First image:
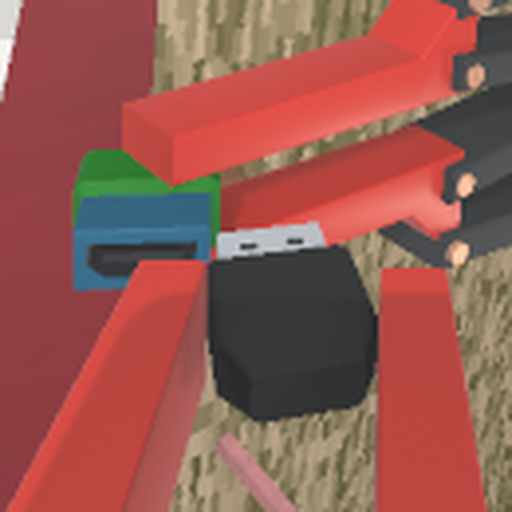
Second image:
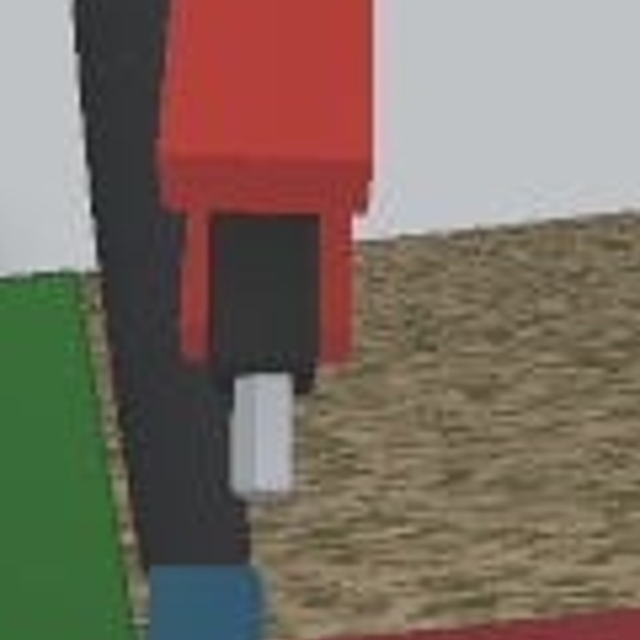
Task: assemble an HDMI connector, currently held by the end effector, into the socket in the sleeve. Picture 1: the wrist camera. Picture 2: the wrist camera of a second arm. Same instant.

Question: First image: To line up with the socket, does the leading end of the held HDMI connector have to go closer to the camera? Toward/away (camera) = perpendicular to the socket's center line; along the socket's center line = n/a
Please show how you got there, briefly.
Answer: The first image: tip at [267, 241], socket at [142, 260]
The second image: tip at [261, 494], socket at [211, 574]
Let g be the gap along the axis, d the offset away from the first image's camera, and s the offset to the right in the first image
s ≈ 17.0 mm
In the first image it looks -3.3 mm out along the axis: 0.53 g + 0.84 d - 0.09 s = -3.3
In the second image it looks 6.3 mm out along the axis: 1.0 g - 0.01 d + 0.08 s = 6.3
Solving: g = 4.9 mm, d = -5.2 mm
=> No

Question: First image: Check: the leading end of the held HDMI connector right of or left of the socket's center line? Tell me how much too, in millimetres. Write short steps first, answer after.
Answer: Tip at [267, 241], socket at [142, 260]
Gap along the axis ≈ 4.9 mm
Pushed straight in, it lands at [265, 222]
Its miss has a component of 122.5 px right
Scale that way ≈ 7.2 px/mm
Offset = 122.5 / 7.2 = 17.0 mm
=> Right, 17.0 mm

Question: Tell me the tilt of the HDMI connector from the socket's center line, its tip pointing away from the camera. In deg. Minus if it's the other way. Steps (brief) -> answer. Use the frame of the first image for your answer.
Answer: Tip at [267, 241]
30 mm back along its center line: [308, 391]
If it were straight, that would be at [281, 392]
The difference has a component of 2.3 px farther from the camera
At about 7.97 px/mm, that's 2.3 / 7.97 = 0.3 mm
Its tail end leans asin(0.3 / 30) = 1° that way, so its tip points closer to the camera
=> -1

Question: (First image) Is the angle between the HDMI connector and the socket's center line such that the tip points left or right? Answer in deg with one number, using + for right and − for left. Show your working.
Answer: Tip at [267, 241]
30 mm back along its center line: [308, 391]
If it were straight, that would be at [281, 392]
The difference has a component of 27.9 px right
At about 9.26 px/mm, that's 27.9 / 9.26 = 3.0 mm
Its tail end leans asin(3.0 / 30) = 6° that way, so its tip points left
=> -6
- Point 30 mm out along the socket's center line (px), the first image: [122, 411]
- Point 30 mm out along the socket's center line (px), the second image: [223, 265]
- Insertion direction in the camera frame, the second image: [-0.01, 0.94, -0.33]
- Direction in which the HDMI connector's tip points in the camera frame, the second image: [0.00, 0.97, -0.24]
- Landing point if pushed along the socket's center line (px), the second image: [259, 556]

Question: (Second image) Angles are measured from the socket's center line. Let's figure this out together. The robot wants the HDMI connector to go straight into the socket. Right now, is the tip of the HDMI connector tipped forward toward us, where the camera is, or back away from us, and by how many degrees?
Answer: Back away from us, 6 degrees.

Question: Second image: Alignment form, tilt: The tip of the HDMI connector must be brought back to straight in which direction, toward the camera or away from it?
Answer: The tip must be brought back 6° toward the camera.
